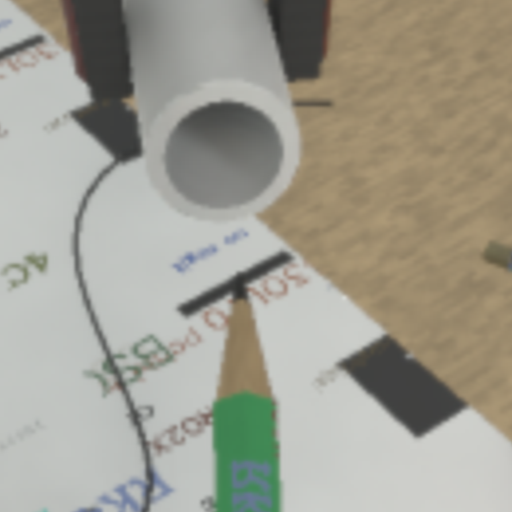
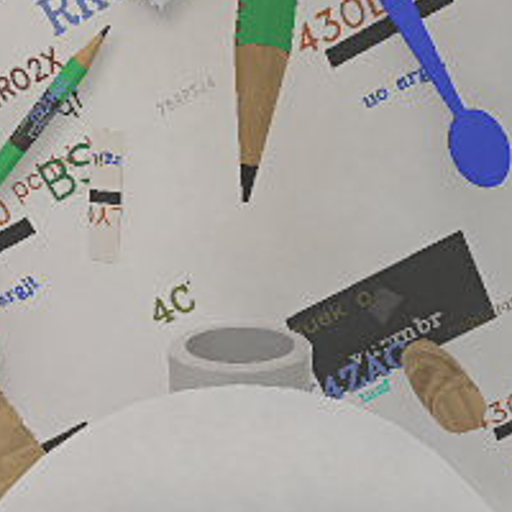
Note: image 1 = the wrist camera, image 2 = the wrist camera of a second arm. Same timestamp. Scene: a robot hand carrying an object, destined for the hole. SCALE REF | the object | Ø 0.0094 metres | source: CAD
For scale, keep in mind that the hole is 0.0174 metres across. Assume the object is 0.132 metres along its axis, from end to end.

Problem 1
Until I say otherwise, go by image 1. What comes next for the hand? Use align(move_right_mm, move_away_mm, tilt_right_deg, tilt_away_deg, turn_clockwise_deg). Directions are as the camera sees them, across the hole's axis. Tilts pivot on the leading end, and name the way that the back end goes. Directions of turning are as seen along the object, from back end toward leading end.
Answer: align(1.1, -1.5, 8, -8, 0)
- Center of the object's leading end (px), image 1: (240, 273)
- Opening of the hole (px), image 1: (224, 157)
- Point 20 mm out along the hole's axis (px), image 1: (243, 253)
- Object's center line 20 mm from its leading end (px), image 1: (244, 401)
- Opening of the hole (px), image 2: (240, 343)
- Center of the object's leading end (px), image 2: (245, 202)
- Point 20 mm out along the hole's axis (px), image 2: (239, 217)
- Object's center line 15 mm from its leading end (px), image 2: (256, 98)
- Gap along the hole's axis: 22 mm
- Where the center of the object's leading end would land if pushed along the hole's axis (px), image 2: (245, 340)
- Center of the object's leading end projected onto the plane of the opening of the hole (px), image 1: (218, 167)
